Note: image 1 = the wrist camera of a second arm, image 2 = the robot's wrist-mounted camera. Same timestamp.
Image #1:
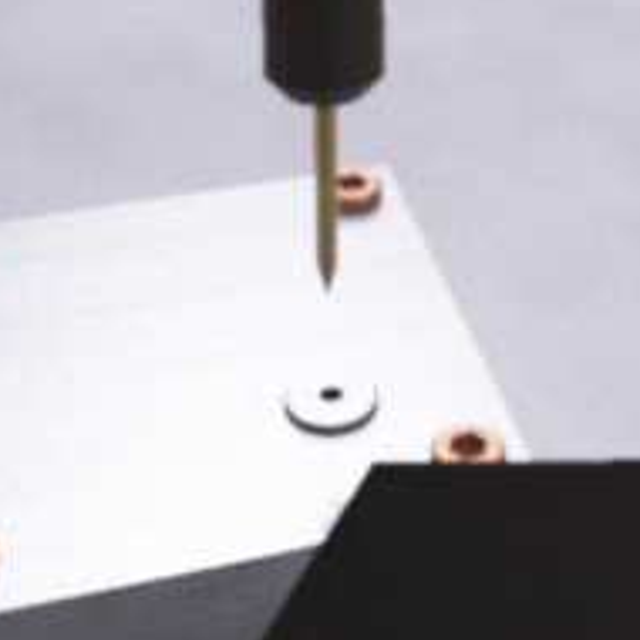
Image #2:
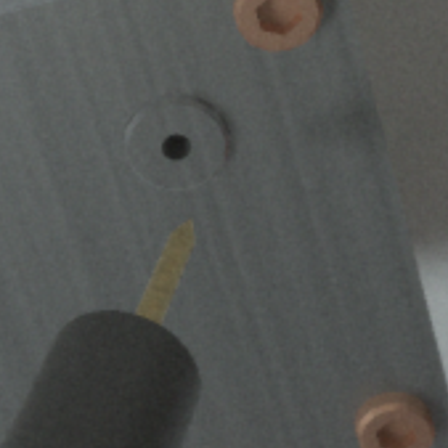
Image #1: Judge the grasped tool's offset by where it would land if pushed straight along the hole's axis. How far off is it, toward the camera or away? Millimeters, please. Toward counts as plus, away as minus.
+0.9 mm
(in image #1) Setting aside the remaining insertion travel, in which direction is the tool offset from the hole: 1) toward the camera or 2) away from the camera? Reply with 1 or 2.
1
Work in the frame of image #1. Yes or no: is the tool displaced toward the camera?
Yes
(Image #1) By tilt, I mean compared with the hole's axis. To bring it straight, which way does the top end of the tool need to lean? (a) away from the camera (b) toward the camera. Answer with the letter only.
b
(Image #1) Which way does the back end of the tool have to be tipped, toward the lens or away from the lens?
Toward the lens
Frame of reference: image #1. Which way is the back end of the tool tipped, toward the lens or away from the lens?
Away from the lens
